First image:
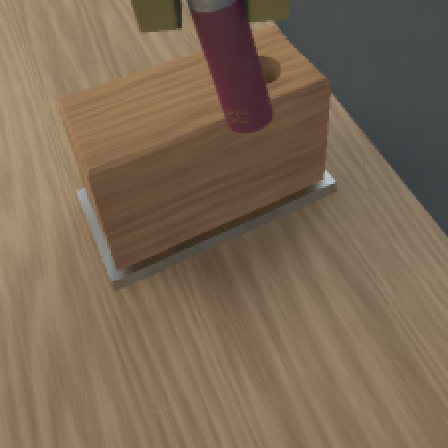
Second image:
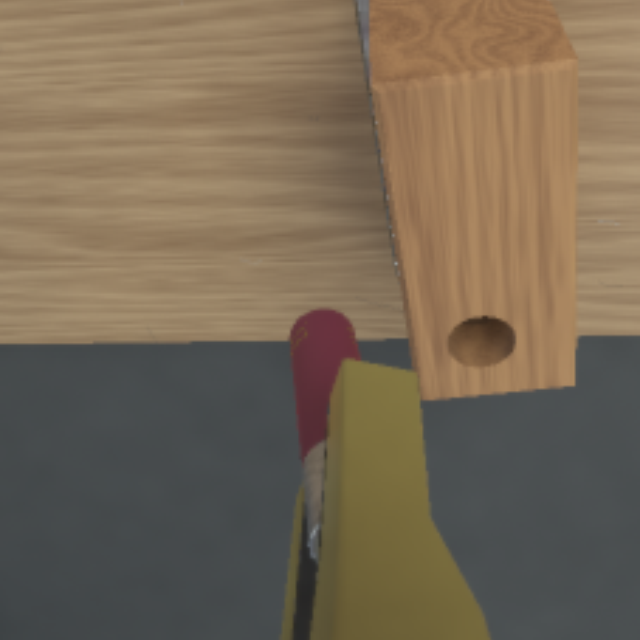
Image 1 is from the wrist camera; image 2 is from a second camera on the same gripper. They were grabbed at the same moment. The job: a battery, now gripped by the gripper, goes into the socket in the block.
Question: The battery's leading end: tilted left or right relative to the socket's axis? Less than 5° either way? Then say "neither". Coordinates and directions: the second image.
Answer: Left
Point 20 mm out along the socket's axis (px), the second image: [494, 426]
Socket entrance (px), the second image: [481, 342]
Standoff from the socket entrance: 11.7 mm
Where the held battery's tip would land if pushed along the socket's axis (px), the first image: [251, 154]
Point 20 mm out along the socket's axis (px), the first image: [257, 9]
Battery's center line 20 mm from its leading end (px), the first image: [228, 44]
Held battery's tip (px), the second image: [321, 335]
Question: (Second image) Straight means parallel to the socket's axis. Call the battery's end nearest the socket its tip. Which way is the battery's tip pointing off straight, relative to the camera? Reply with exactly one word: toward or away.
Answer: away
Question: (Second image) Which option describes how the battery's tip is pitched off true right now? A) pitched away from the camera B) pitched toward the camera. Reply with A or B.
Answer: A
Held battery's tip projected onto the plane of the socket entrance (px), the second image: [324, 289]
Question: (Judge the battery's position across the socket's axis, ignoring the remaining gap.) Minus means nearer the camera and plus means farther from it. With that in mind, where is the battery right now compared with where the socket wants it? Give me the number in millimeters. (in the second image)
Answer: -14.4 mm
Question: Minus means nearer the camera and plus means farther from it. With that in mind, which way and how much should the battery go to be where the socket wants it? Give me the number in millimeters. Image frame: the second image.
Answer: +14.4 mm
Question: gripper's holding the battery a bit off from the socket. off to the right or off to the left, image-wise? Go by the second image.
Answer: to the left
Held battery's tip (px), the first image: [250, 118]
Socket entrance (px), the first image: [258, 70]
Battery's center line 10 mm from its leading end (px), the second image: [327, 371]
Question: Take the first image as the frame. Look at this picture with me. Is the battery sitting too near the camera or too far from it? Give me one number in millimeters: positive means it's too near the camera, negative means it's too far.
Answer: +30.6 mm
